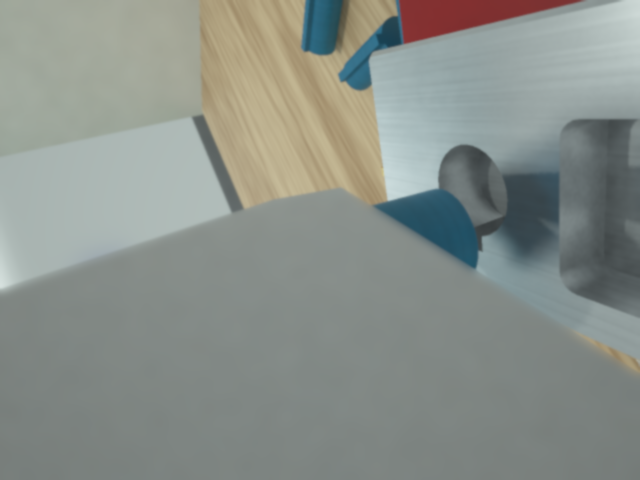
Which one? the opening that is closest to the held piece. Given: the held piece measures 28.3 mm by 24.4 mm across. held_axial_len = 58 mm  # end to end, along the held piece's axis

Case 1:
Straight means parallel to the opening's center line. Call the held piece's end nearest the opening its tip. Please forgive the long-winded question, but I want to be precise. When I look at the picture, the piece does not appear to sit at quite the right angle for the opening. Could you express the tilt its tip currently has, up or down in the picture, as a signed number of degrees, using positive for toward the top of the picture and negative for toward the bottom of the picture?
-3°
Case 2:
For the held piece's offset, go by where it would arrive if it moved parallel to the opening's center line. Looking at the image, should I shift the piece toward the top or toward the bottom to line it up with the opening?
Shift it toward the top of the image.
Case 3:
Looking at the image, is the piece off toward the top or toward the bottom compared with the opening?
It's off toward the bottom of the image.
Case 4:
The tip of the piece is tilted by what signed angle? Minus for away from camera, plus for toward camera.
+4°
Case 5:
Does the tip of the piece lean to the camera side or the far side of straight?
It leans to the camera side, by 4°.
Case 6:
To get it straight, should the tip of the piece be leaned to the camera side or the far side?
Lean it 4° to the far side.
